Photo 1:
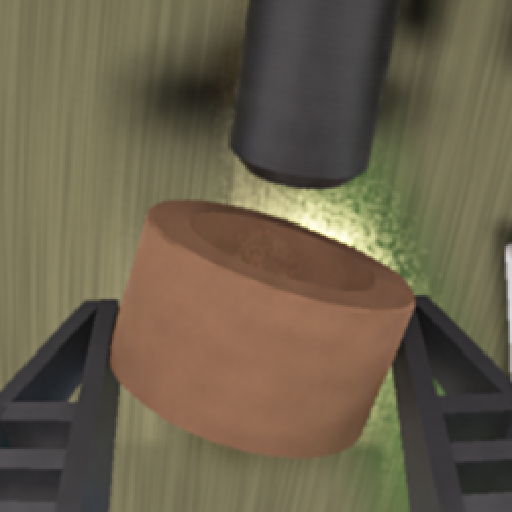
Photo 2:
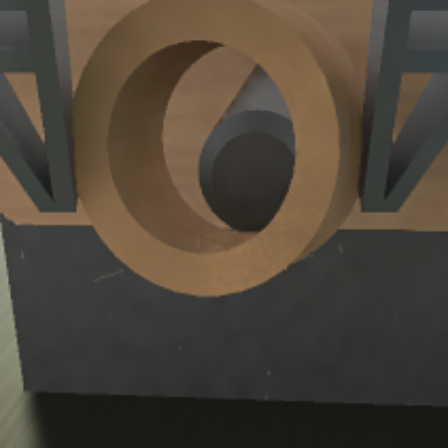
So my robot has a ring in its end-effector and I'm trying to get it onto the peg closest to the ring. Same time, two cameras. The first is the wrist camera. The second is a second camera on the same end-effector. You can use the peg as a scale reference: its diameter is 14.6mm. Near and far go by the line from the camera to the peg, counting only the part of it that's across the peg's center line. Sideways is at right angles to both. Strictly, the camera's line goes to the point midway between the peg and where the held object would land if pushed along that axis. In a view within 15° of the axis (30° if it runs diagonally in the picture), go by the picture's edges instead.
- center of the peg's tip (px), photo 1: (295, 171)
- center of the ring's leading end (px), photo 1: (284, 248)
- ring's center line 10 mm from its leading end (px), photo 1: (254, 336)
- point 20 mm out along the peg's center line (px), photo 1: (268, 334)
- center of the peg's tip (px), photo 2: (255, 178)
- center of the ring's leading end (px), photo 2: (245, 140)
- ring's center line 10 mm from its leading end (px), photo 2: (217, 147)
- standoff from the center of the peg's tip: 6.4 mm
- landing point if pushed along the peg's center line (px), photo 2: (252, 127)
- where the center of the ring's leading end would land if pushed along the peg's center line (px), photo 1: (294, 189)
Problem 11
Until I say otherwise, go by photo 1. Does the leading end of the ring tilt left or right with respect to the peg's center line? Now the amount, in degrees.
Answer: 9 degrees right
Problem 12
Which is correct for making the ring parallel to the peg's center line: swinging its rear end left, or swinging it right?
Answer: right
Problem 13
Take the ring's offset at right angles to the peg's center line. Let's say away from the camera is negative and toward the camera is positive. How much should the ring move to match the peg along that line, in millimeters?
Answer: -5.8 mm
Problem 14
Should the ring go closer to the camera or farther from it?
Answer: Farther
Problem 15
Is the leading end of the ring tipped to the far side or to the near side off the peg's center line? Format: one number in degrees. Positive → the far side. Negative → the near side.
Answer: 10
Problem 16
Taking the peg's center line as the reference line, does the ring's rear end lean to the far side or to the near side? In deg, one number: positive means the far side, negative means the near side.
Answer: -10
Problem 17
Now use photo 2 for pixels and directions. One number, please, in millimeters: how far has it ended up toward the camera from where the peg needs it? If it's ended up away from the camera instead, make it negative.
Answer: +4.9 mm
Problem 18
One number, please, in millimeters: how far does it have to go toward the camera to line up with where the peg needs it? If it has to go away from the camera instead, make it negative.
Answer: -4.9 mm
